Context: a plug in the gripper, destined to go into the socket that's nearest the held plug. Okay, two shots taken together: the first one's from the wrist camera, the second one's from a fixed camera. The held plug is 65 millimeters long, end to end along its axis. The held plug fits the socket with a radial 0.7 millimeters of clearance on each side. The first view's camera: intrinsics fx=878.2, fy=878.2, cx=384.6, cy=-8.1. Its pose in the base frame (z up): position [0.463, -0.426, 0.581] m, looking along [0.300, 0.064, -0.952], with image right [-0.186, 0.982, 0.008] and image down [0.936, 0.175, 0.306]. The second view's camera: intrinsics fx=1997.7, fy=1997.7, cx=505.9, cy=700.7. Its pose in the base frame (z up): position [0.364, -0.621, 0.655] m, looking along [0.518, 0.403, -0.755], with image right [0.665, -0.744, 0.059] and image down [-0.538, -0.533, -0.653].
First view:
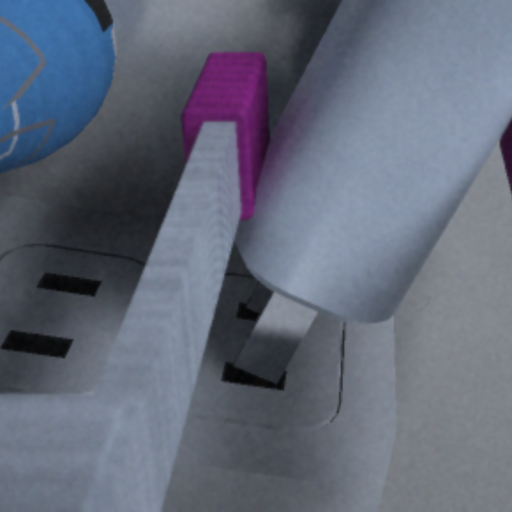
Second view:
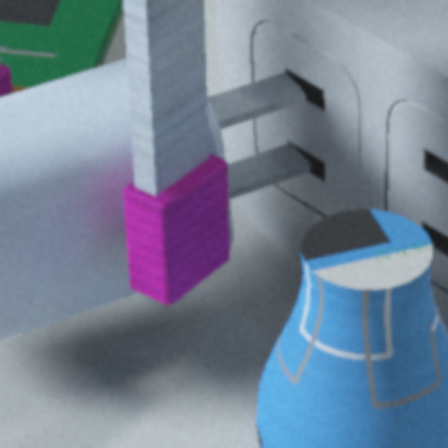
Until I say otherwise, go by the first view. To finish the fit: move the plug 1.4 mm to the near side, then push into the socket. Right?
Not yet. That move goes the wrong way. Swing the plug's rear end 17° left and 3° to the near side, pivoting on its tip. Move the plug 1.4 mm to the far side. Then push it straight in.

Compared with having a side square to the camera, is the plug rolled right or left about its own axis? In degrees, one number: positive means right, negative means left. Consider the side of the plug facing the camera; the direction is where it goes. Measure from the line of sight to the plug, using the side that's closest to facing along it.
12
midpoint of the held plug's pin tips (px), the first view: (260, 342)
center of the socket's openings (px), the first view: (260, 343)
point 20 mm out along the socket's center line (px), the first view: (281, 222)
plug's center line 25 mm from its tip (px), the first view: (341, 197)
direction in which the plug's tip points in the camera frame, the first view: [-0.46, 0.86, 0.21]
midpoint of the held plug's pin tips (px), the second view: (299, 121)
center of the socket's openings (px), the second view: (305, 126)
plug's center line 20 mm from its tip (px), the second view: (180, 161)
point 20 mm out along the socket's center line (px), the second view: (209, 178)
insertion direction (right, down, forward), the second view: [0.67, -0.54, 0.52]
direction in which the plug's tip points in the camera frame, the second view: [0.86, -0.39, 0.33]
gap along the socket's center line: 1.3 mm
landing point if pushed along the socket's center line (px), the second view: (305, 118)
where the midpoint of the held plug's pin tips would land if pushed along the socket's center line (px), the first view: (258, 350)

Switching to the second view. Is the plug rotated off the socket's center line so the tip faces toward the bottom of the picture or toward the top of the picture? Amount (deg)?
9° down
